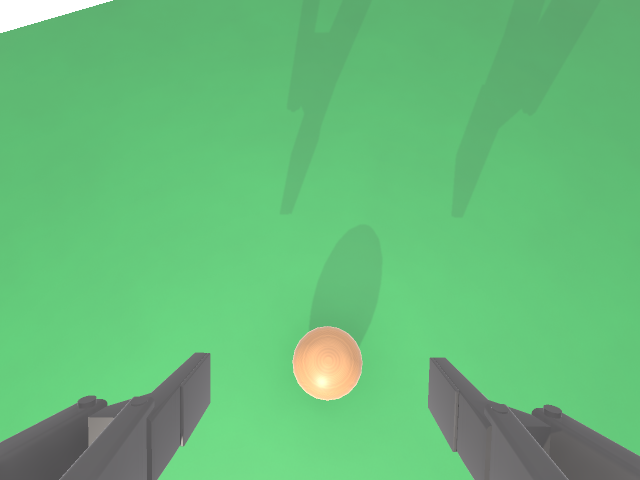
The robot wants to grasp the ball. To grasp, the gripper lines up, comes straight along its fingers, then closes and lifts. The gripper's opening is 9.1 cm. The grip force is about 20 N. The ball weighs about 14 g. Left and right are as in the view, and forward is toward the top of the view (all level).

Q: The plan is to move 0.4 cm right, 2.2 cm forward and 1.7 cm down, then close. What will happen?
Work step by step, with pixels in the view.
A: Open fingertips: (234, 328) and (420, 331)
Their height above the table: 3.5 cm
Way in: clear.
The fingers overlap it by 0.6 cm from their tips.
They meet a corner or a slope.
That's too steep for friction to hold.
Answer: It slips out of the fingers as they lift.
